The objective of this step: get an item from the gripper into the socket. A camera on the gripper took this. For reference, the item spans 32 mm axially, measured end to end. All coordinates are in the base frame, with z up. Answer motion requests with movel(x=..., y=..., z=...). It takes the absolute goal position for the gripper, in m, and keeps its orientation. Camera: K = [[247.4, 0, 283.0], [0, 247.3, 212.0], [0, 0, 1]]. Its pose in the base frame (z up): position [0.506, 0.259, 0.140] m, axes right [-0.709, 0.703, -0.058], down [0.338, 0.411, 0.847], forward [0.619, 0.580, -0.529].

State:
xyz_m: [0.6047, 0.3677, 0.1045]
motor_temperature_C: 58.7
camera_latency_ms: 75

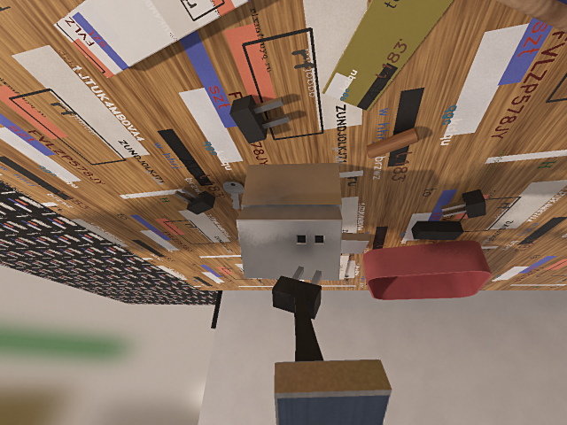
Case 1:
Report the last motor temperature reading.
58.7 C
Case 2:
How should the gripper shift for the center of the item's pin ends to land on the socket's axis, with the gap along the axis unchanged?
movel(x=0.5955, y=0.3567, z=0.0951)
